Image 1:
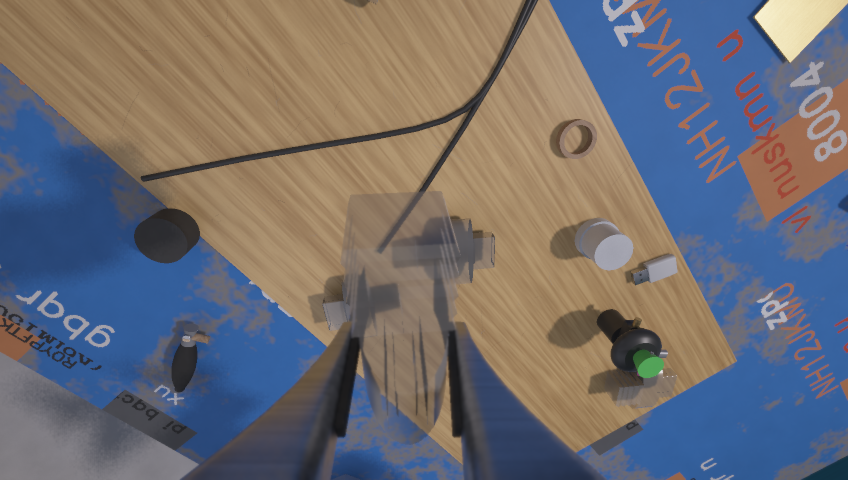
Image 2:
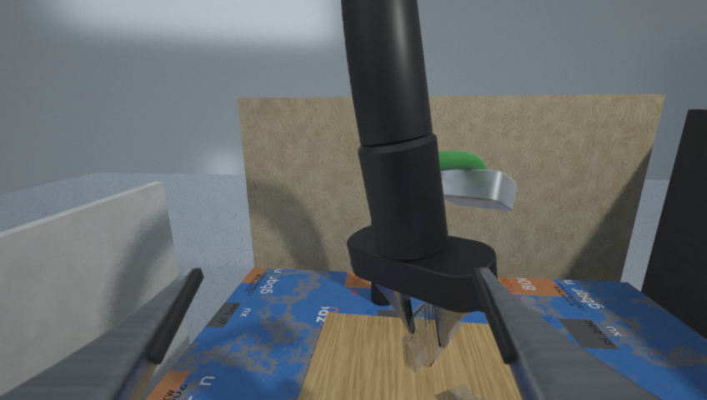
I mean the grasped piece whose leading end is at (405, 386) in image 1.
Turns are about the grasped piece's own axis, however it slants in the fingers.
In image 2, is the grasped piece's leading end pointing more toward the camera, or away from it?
Toward
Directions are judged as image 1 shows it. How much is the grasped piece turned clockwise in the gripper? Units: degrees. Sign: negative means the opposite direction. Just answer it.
-5
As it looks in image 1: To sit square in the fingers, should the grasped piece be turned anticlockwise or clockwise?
Clockwise
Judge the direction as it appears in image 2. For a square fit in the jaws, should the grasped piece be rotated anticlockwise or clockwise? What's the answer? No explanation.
Anticlockwise
